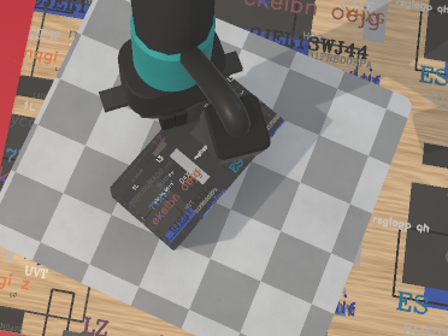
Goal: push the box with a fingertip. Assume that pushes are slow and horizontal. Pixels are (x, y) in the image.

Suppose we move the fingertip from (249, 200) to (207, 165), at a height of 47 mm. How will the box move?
It slides along with almost no turn.
